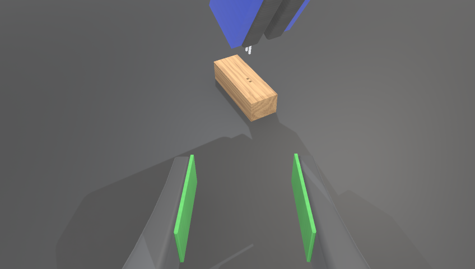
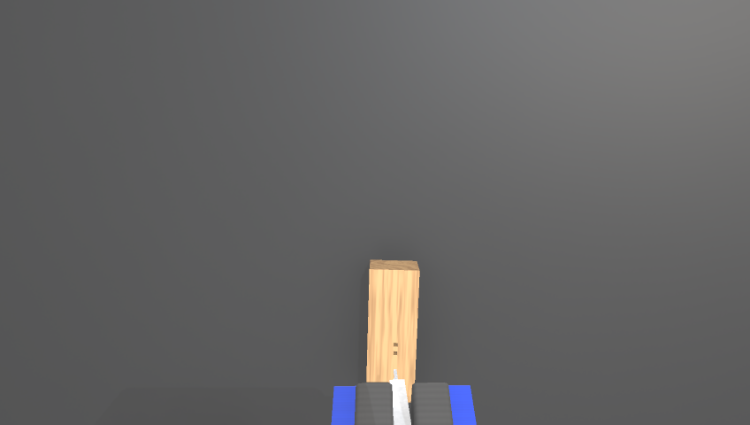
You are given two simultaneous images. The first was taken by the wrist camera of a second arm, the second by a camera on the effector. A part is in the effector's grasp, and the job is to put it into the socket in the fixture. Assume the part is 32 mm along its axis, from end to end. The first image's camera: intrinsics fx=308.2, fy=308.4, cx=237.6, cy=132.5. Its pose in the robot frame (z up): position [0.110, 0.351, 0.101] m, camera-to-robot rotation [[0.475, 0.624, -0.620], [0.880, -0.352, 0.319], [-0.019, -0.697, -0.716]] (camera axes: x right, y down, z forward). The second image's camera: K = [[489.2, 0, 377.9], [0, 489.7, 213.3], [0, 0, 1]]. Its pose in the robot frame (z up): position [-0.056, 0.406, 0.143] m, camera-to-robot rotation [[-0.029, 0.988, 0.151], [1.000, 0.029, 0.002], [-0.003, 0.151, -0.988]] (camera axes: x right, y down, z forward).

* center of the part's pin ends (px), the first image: (247, 52)
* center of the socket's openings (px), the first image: (248, 79)
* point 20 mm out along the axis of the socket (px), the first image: (249, 42)
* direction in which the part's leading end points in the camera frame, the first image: [-0.06, 0.66, 0.75]
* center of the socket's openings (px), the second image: (395, 349)
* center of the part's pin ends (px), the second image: (395, 374)
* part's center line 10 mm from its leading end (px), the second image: (397, 398)
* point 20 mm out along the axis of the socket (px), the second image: (398, 384)
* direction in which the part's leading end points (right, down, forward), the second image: [-0.04, -0.23, 0.97]
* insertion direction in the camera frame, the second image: [0.00, -0.15, 0.99]
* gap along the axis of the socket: 15 mm
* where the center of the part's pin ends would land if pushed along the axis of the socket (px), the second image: (393, 349)
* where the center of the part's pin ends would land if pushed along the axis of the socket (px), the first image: (247, 80)

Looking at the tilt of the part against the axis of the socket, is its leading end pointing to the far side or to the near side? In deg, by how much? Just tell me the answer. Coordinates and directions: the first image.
far side, 3°

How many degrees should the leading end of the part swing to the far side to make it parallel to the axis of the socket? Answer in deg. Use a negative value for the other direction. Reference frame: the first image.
-3

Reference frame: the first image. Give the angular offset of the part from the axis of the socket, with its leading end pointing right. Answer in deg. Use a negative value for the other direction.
-4

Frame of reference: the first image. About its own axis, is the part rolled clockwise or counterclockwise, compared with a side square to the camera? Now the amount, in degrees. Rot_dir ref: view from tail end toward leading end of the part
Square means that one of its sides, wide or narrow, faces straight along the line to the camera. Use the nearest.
Can't tell exactly from this view: probably between 13° clockwise and 45° counterclockwise. A closer look or another angle would help.

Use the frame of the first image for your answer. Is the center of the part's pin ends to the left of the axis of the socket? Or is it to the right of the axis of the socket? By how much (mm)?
left, 1 mm

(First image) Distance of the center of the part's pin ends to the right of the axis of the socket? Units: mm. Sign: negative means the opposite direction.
-1

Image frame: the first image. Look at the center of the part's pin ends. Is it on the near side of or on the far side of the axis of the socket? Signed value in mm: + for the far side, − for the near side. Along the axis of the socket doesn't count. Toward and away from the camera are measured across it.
0
